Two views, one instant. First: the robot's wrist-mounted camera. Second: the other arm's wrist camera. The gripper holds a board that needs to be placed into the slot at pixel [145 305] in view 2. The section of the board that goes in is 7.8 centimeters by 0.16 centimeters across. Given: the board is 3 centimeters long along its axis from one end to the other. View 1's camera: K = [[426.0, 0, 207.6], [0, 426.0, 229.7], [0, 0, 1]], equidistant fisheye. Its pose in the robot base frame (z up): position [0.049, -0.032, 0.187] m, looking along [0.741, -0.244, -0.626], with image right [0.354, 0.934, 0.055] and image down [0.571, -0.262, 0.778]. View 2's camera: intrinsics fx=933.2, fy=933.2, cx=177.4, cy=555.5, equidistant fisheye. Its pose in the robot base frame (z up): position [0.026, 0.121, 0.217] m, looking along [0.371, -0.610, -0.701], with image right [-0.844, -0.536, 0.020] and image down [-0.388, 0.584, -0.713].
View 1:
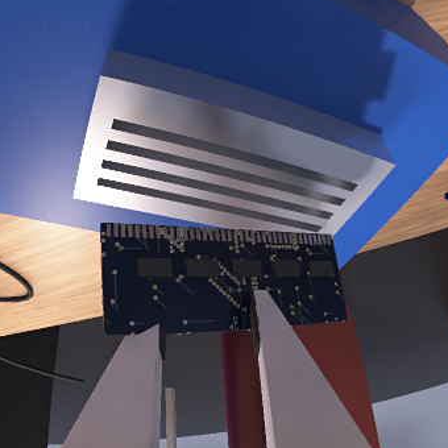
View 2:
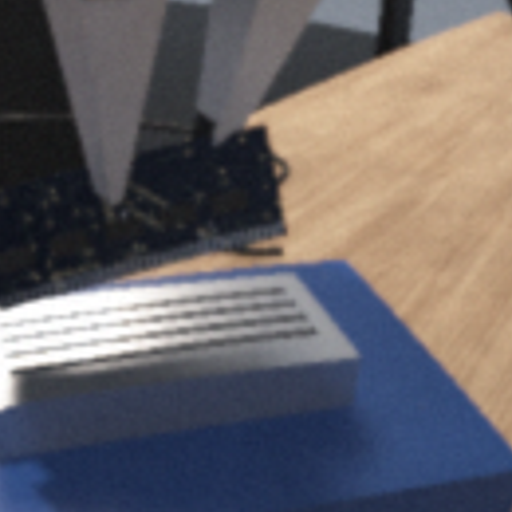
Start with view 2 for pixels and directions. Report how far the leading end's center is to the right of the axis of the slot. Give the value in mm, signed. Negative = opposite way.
0
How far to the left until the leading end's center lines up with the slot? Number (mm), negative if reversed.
0
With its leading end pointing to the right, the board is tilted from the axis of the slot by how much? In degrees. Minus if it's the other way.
13.1
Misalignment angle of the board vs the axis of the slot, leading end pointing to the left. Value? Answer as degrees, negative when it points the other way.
-13.1
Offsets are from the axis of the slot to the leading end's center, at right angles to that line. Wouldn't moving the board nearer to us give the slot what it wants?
No
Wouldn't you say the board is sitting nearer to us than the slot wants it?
Yes
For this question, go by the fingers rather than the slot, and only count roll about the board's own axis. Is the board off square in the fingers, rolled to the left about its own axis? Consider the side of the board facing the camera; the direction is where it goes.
yes
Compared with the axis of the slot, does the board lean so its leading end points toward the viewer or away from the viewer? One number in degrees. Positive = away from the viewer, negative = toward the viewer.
-13.9
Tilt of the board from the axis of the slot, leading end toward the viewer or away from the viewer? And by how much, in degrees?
13.9° toward
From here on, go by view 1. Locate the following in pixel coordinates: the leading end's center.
(230, 229)
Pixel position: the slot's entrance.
(218, 206)
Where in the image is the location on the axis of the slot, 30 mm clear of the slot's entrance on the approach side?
(226, 285)
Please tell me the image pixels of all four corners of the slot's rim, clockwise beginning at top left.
(98, 177), (322, 226), (317, 232), (96, 185)
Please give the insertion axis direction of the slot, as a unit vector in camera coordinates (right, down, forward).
[-0.06, -0.78, 0.63]
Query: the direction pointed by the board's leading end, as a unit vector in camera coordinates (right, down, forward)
[-0.10, -0.94, 0.34]
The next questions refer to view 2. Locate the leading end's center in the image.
(145, 271)
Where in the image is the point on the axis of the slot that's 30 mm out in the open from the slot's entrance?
(145, 203)
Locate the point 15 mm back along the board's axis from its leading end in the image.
(131, 215)
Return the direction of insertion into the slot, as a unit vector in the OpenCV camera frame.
[-0.02, 0.71, 0.70]
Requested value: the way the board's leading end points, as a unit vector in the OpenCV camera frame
[0.21, 0.84, 0.50]
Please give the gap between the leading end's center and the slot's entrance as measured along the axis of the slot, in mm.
13
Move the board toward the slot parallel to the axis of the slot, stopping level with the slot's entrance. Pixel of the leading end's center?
(145, 314)
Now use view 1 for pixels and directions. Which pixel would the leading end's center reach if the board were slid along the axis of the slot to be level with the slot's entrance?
(226, 198)
